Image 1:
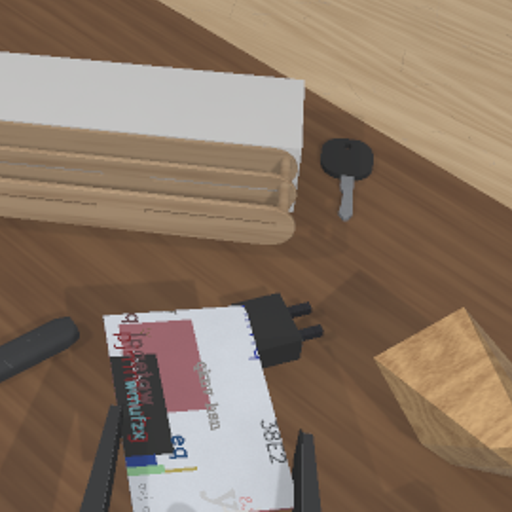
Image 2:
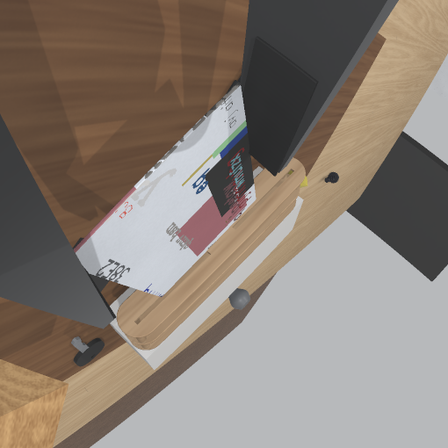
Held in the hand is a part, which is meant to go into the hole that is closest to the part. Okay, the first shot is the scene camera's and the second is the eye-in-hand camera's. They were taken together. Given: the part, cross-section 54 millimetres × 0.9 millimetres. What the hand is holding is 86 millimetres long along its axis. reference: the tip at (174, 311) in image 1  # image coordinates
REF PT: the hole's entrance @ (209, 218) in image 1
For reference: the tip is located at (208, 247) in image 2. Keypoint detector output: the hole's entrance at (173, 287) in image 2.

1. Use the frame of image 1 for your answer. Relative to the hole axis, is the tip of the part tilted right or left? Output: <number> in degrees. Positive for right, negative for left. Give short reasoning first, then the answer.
Tip at (174, 311)
50 mm back along its center line: (198, 422)
If it were straight, that would be at (159, 426)
The difference has a component of 37.9 px right
At about 2.91 px/mm, that's 37.9 / 2.91 = 13.0 mm
Its rear end leans asin(13.0 / 50) = 15° that way, so its tip points left
Answer: -15
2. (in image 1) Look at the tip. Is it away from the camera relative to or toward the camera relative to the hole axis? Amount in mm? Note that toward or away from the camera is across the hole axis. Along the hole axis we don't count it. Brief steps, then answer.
Image 1: tip at (174, 311), hole at (209, 218)
Image 2: tip at (208, 247), hole at (173, 287)
Let g be the gap along the axis, d the offset away from image 1's camera, and s the offset to the right in image 1
s ≈ -9.5 mm
In image 1 it looks 36.0 mm out along the axis: 0.74 g + 0.67 d + 0.01 s = 36.0
In image 2 it looks 16.8 mm across the axis (right is positive): -0.52 d - 0.85 s = 16.8
Solving: g = 64.0 mm, d = -16.8 mm
Answer: Toward, 16.8 mm
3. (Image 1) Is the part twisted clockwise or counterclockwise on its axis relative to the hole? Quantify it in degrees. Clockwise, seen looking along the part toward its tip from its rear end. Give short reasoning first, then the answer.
Across its tip, its midline runs from (106, 315) to (241, 306)
Matched to the hole, that would run from (106, 317) to (241, 304)
So it's rolled about 2° clockwise
Answer: Clockwise, 2°
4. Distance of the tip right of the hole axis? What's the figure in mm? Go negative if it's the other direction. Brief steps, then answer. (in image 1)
Tip at (174, 311), hole at (209, 218)
Gap along the axis ≈ 63.6 mm
Pushed straight in, it lands at (190, 188)
Its miss has a component of 22.8 px left
Scale that way ≈ 2.4 px/mm
Offset = 22.8 / 2.4 = 9.5 mm
Answer: -9.5
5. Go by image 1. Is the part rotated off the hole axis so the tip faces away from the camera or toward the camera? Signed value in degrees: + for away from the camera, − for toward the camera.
4
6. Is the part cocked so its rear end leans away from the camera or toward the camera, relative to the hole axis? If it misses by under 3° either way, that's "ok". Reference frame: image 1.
Toward
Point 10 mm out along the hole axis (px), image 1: (207, 235)
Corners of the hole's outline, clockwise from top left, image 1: (144, 209), (276, 223), (275, 227), (144, 213)
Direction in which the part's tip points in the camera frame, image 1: [-0.12, -0.61, 0.79]
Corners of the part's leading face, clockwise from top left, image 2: (252, 200), (253, 201), (164, 294), (162, 293)
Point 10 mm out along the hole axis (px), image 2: (172, 280)
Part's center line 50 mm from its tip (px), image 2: (184, 214)
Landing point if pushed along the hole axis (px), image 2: (207, 296)
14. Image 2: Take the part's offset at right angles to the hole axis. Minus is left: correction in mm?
-17.8 mm
